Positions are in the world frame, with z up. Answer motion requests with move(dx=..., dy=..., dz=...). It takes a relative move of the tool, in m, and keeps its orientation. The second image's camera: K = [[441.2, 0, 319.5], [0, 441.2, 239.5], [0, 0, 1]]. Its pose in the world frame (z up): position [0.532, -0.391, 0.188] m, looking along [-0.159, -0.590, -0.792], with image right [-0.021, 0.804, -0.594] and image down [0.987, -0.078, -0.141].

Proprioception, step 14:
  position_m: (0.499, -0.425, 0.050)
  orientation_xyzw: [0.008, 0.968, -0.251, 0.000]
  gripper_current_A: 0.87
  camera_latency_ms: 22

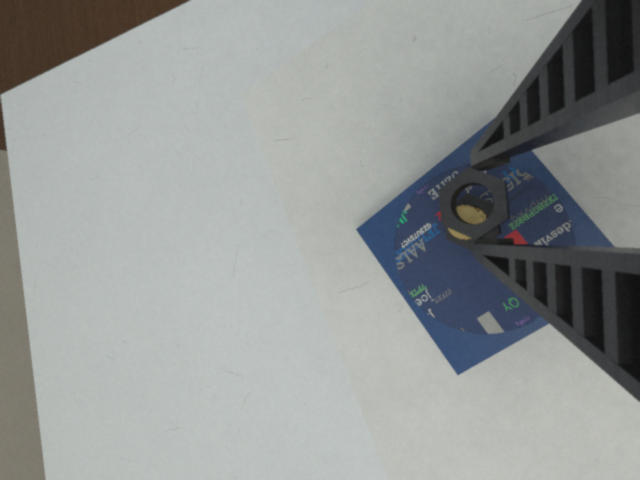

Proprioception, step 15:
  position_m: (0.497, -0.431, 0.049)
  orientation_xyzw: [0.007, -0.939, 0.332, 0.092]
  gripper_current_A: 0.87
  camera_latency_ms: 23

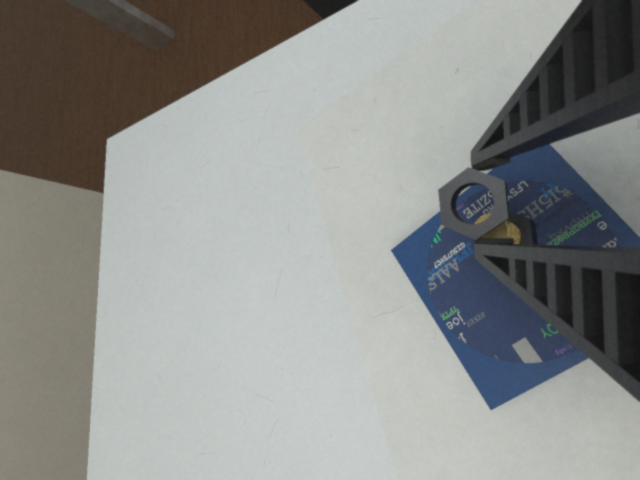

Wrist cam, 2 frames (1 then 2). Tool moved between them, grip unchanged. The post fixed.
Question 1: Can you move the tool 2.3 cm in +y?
move(dx=0.000, dy=0.023, dz=0.000)
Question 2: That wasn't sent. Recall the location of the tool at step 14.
(0.499, -0.425, 0.050)
